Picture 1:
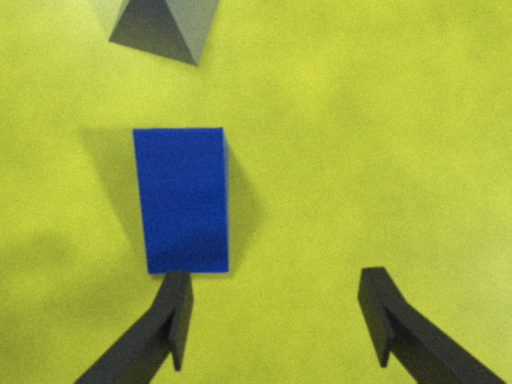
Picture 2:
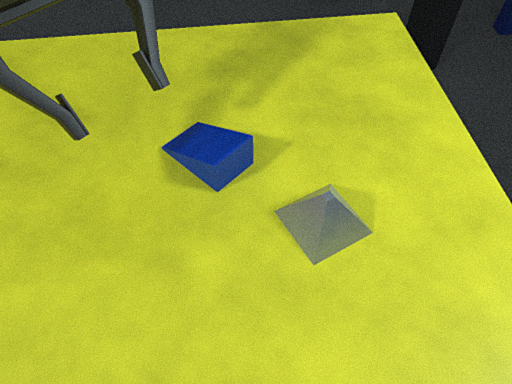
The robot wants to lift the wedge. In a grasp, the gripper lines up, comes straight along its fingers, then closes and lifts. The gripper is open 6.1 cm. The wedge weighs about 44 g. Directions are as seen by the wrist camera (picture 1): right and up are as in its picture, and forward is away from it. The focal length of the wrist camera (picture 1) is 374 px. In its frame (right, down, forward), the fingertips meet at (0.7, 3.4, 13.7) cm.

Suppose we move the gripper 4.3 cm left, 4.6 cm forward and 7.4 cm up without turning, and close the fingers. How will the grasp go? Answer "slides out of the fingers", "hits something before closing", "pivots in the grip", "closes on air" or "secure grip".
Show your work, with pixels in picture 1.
Open fingertips: (120, 111) and (245, 109)
Their height above the table: 2.1 cm
Way in: clear.
The fingers overlap it by 1.7 cm from their tips.
Width at the pads: 4.0 cm
Once gripped, the pads press on it head-on.
Weight: about 44 g
Center of mass: (185, 187)
The pads can hold that.
Answer: secure grip
